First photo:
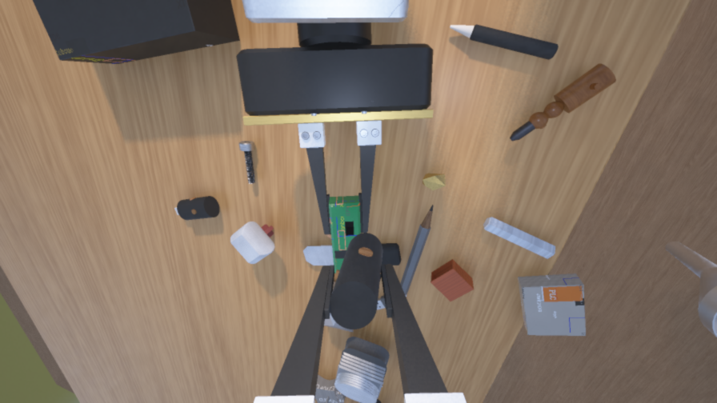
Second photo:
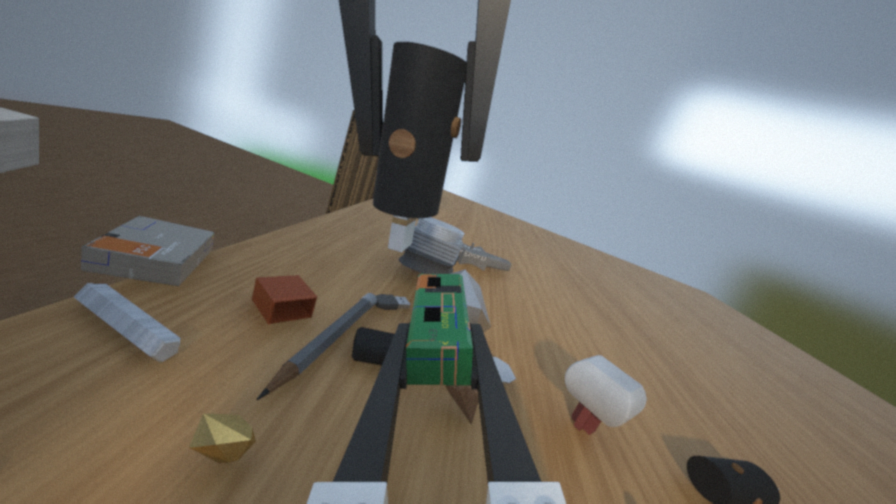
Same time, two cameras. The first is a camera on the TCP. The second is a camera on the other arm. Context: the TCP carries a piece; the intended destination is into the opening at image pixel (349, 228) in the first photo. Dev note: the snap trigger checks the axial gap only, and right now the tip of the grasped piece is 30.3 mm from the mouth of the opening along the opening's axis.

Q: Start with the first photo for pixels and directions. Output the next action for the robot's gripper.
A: Tilt the piece's tail end 10.5° right, pivoting on its tip. Twist it 14.4° counterclockwise, as seen from its tail end. Shift the piece 12 mm left and 5 mm farther from the camera. Then slide it straight in.
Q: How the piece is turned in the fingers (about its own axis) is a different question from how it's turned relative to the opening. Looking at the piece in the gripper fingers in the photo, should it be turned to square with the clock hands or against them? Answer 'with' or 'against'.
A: against
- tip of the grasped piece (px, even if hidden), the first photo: (367, 241)
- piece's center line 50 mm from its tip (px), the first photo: (356, 291)
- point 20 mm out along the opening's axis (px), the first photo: (349, 241)
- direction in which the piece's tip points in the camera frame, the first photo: [0.14, -0.35, 0.93]
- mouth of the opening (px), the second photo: (432, 313)
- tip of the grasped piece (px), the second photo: (400, 246)
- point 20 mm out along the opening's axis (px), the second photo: (432, 267)
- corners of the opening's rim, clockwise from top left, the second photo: (425, 306), (440, 306), (440, 321), (423, 321)
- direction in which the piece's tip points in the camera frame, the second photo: [-0.20, 0.92, 0.34]
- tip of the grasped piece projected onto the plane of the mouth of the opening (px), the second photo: (402, 321)
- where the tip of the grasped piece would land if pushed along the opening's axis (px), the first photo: (364, 221)
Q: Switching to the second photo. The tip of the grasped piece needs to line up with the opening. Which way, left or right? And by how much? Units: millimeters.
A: right, 12 mm
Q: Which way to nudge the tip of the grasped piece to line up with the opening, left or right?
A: right
